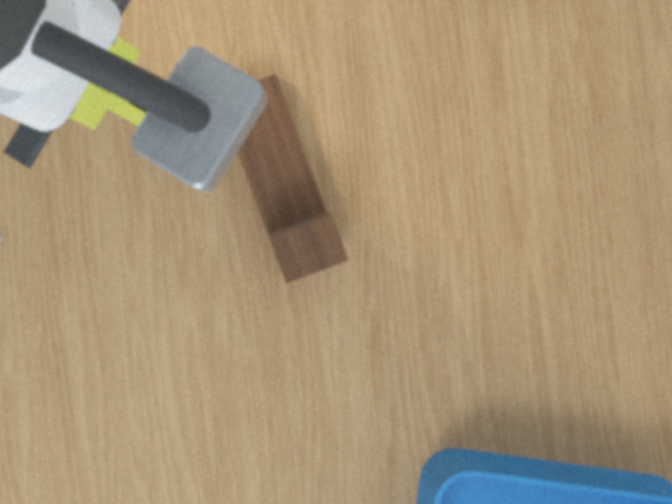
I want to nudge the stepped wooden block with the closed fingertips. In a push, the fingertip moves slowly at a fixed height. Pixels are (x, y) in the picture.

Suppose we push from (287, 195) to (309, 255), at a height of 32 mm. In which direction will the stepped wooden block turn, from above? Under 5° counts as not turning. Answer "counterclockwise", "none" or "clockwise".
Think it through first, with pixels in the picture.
In the picture, it goes mostly down.
The center of mass is at (289, 201).
The push's line passes through the center of mass.
Pushing down, through the center of mass, slides it with almost no turn.
Answer: none
